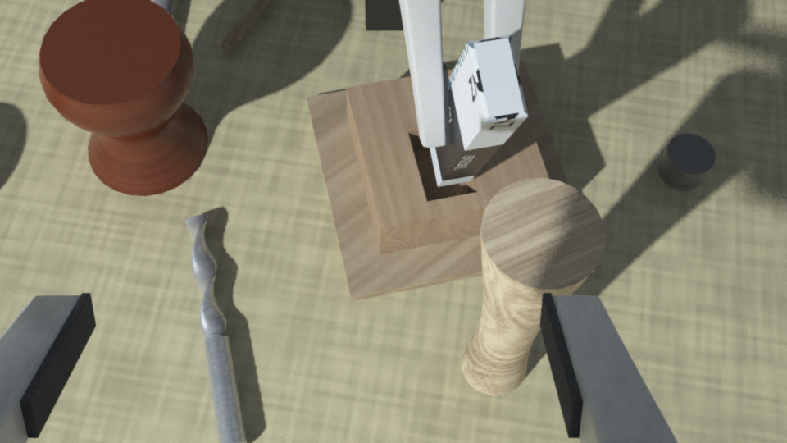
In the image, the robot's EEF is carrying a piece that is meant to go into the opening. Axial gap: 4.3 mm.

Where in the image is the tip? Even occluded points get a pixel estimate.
[447, 154]
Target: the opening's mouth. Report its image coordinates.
[442, 161]
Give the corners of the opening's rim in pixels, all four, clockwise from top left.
[408, 132], [457, 123], [477, 191], [427, 201]
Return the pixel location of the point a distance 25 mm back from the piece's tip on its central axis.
[460, 133]
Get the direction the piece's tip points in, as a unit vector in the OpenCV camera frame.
[-0.09, 0.15, 0.98]
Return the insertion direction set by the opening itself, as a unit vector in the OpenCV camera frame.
[-0.03, 0.46, 0.89]
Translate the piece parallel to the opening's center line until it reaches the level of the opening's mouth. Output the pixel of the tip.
[446, 161]
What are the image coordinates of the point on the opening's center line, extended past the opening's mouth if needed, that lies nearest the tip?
[443, 154]
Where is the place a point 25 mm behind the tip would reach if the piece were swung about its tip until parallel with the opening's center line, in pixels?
[454, 106]
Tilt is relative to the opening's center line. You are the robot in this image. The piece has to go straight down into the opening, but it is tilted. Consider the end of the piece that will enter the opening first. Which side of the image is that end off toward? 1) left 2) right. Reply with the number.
1
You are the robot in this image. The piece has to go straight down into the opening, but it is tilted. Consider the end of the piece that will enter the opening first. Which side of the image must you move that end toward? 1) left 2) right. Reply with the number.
2
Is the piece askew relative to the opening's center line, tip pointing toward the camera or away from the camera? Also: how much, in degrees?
18° away
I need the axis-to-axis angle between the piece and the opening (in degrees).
19
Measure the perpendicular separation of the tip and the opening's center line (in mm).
1
